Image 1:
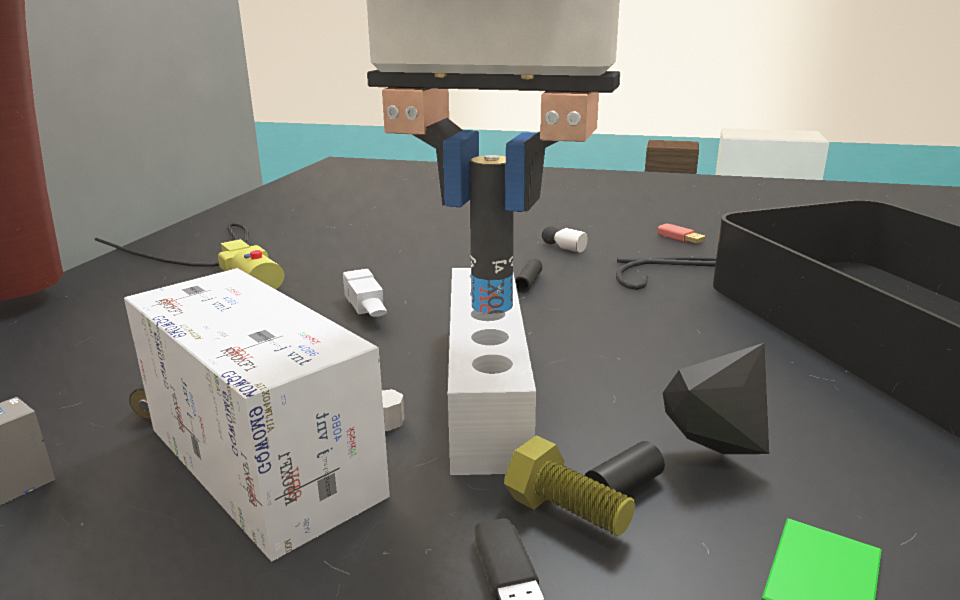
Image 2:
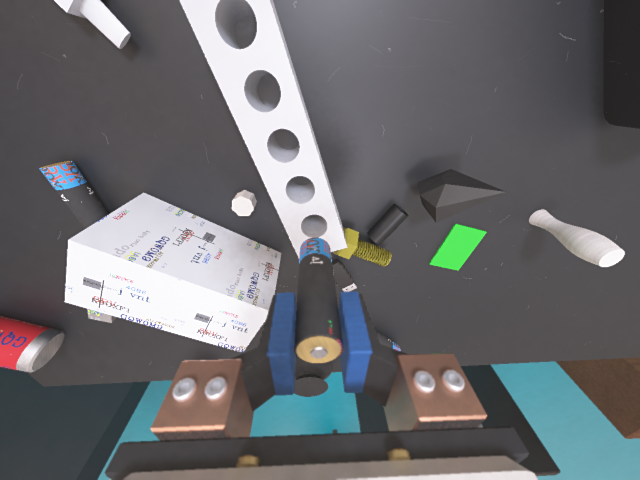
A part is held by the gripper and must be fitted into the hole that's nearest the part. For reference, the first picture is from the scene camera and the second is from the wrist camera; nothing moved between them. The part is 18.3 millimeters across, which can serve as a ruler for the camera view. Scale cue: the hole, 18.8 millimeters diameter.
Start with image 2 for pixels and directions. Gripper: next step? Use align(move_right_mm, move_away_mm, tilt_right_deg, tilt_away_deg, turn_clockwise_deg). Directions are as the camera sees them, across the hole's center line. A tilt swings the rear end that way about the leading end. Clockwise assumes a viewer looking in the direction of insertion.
align(0.0, 0.0, 0, 0, 0)
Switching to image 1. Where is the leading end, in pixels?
[492, 306]
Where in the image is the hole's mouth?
[492, 363]
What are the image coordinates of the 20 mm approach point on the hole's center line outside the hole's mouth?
[492, 324]
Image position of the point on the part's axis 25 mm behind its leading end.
[491, 252]
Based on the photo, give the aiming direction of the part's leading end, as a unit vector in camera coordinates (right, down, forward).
[0.01, 0.92, 0.39]
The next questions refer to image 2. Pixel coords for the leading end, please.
[315, 250]
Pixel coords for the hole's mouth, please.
[314, 226]
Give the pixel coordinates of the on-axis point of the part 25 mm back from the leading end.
[316, 277]
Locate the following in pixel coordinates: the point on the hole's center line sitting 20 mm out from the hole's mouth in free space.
[314, 242]
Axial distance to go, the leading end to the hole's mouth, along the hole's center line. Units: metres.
0.0288 m
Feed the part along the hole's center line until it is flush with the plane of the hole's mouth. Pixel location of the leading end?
[314, 226]
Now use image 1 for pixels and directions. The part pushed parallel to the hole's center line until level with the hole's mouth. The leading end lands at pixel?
[492, 363]
